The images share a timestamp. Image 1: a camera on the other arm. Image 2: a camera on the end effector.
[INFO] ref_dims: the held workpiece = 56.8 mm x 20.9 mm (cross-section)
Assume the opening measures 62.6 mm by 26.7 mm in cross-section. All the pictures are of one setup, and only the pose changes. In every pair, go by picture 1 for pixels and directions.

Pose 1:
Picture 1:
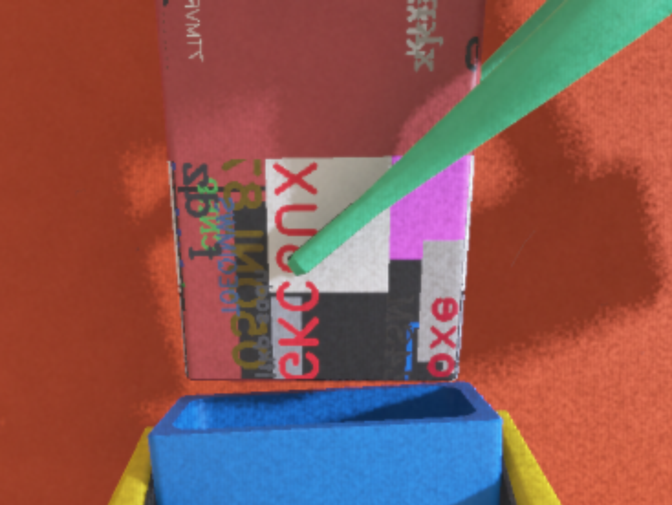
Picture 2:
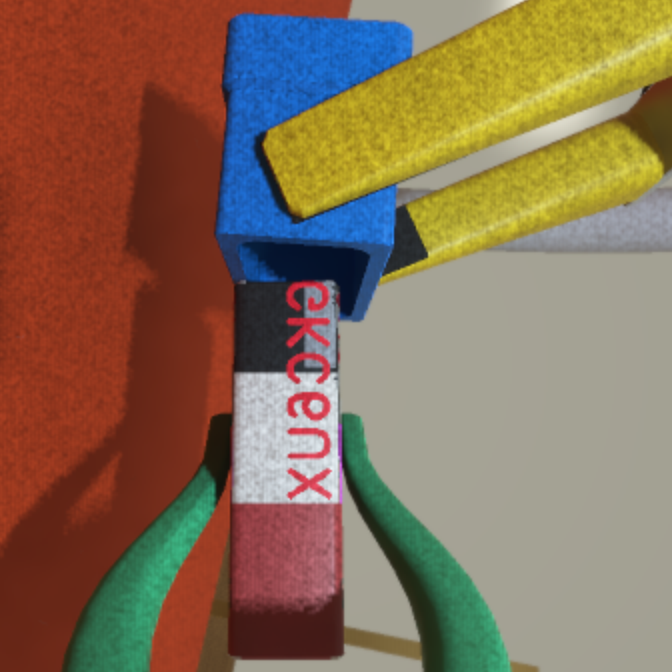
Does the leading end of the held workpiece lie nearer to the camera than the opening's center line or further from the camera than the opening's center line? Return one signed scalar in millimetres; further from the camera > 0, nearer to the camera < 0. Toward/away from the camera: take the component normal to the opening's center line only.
+3.5
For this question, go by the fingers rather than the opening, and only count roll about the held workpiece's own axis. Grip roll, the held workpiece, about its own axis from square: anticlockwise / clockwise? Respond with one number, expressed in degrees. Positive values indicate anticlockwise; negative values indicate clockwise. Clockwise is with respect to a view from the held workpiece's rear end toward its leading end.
0
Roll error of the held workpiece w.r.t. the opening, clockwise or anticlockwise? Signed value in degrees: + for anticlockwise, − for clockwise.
-1
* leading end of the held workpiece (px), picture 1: (321, 368)

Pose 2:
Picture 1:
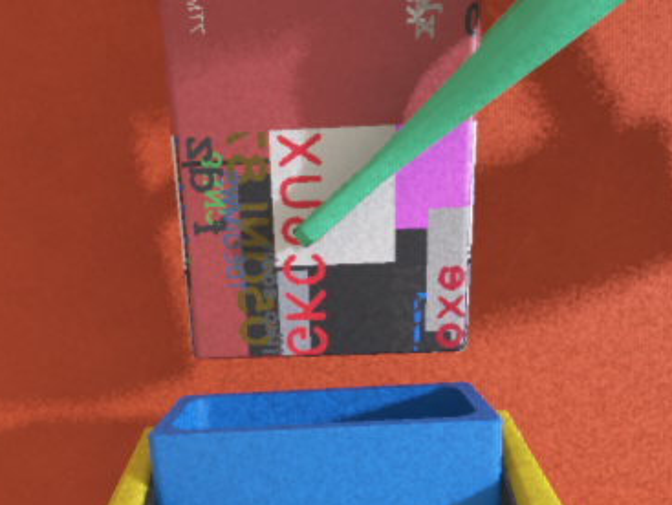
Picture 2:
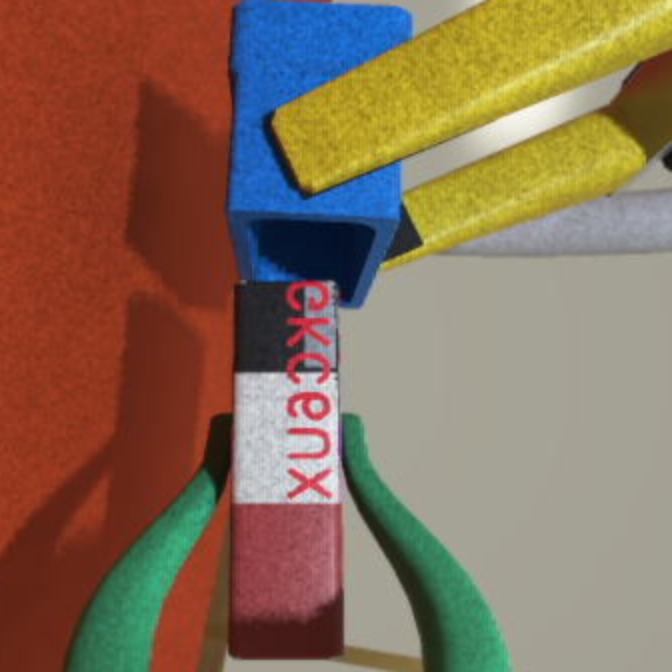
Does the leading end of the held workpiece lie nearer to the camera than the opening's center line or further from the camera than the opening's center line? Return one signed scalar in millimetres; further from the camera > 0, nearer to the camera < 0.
+4.3
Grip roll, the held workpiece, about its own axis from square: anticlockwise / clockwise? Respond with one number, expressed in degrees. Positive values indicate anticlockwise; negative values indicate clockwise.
0
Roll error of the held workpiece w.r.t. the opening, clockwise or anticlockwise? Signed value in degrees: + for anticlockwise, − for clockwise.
0
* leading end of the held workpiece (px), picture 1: (328, 345)

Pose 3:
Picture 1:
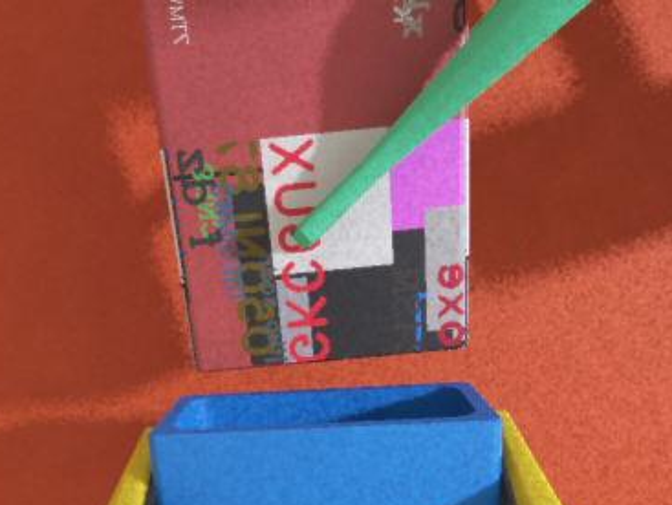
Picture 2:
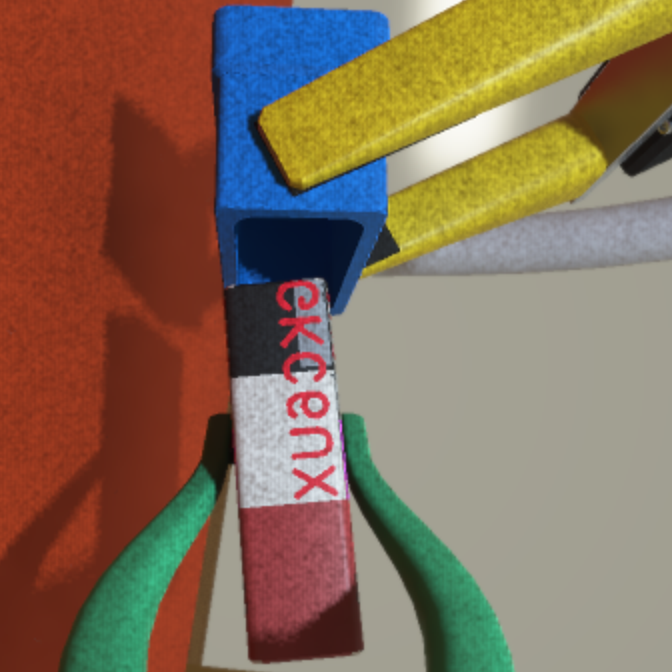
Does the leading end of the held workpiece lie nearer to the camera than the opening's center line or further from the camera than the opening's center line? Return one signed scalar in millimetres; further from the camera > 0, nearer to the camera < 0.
+3.8
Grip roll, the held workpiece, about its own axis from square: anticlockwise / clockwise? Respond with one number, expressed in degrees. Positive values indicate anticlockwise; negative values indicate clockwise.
0
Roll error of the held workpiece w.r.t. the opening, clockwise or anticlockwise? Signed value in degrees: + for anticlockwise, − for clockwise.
+3
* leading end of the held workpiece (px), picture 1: (328, 348)

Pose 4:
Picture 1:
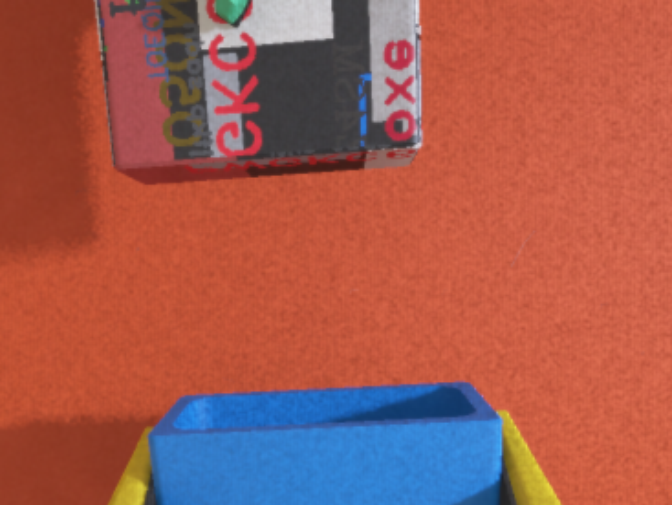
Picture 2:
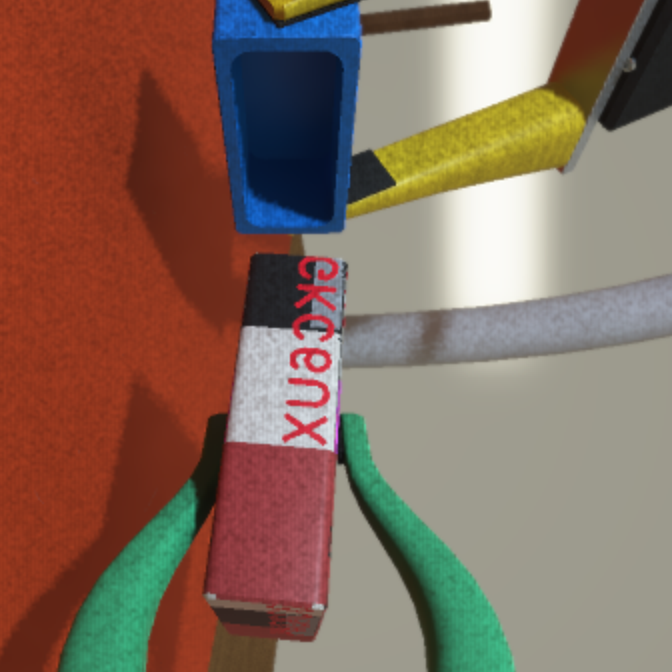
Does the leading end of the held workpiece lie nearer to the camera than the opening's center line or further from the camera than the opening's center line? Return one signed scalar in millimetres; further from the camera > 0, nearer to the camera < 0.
-1.9
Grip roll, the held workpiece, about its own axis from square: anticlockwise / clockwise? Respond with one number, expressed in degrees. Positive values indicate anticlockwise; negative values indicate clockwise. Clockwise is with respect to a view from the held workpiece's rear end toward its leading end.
0
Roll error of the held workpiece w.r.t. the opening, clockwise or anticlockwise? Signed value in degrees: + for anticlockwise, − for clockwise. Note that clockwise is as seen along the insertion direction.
-1
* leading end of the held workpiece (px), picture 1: (270, 167)

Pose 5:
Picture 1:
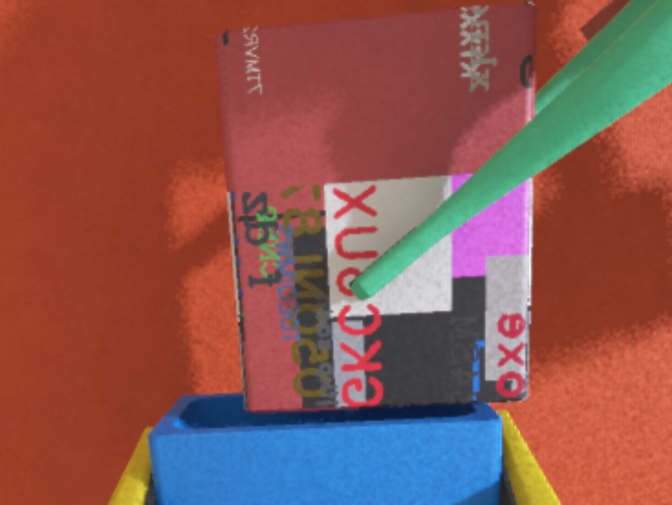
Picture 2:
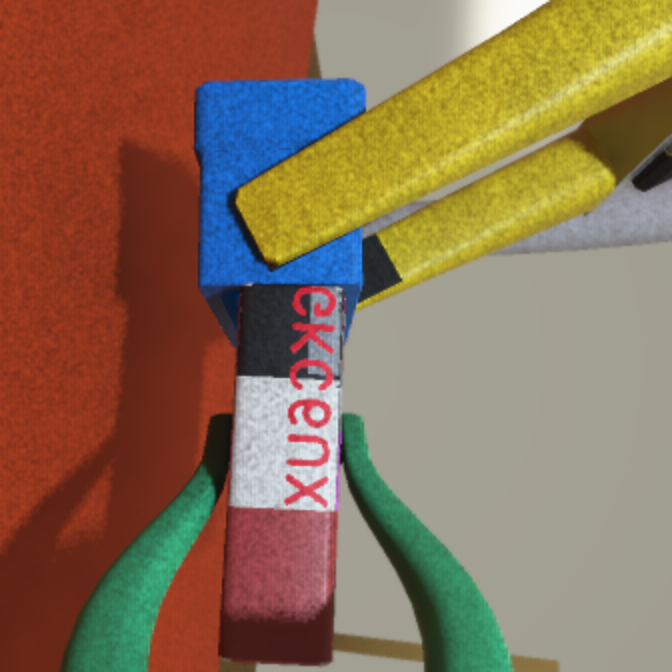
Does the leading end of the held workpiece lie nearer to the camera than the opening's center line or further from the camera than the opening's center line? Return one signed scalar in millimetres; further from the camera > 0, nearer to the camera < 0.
-1.7
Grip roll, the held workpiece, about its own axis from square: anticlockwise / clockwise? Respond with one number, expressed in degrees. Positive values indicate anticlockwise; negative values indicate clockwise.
0
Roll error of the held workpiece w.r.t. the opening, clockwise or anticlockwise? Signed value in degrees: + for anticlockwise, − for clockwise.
-2
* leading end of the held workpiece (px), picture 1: (382, 397)

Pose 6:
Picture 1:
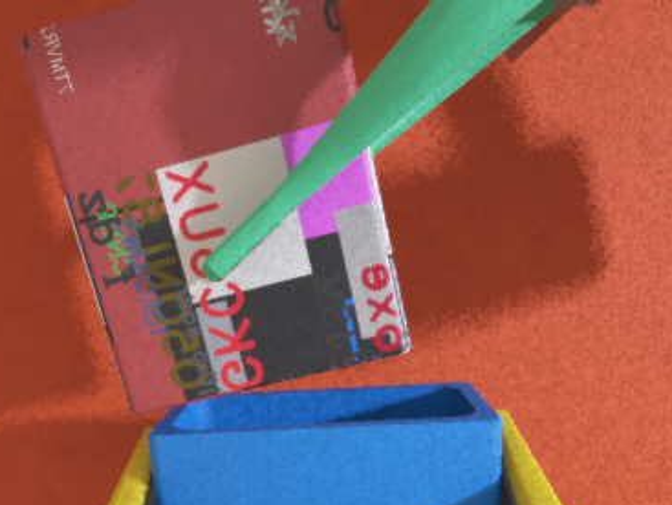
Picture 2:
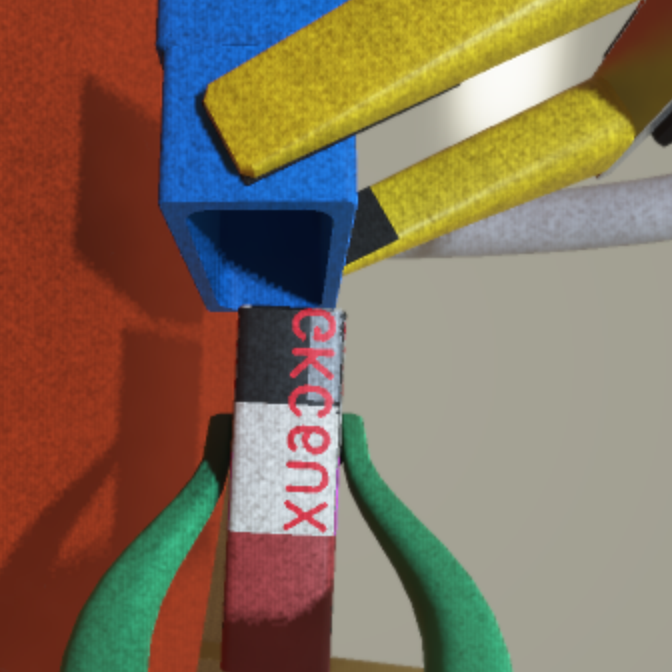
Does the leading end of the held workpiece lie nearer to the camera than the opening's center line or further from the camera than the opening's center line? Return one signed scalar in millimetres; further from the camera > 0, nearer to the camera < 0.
-5.1
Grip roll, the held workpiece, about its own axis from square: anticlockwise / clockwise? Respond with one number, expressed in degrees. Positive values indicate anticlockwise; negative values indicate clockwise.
0
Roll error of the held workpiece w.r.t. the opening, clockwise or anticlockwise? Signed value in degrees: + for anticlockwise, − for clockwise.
-1
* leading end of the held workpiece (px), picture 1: (272, 376)
